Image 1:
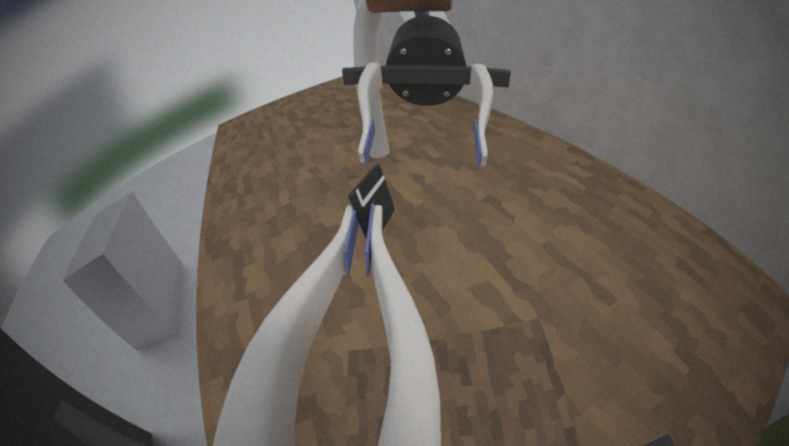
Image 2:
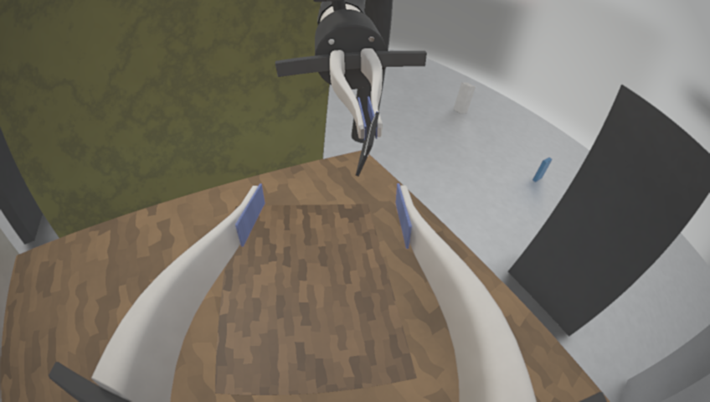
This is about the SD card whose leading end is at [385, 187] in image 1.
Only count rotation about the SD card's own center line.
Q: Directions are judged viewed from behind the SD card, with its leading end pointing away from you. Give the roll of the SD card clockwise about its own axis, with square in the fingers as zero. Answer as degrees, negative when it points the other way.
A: -18.2
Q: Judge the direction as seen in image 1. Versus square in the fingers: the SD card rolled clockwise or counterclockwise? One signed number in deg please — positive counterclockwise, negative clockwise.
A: 18.2
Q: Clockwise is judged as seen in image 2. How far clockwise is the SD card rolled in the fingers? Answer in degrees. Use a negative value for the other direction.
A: 18.2
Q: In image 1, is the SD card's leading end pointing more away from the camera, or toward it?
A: away
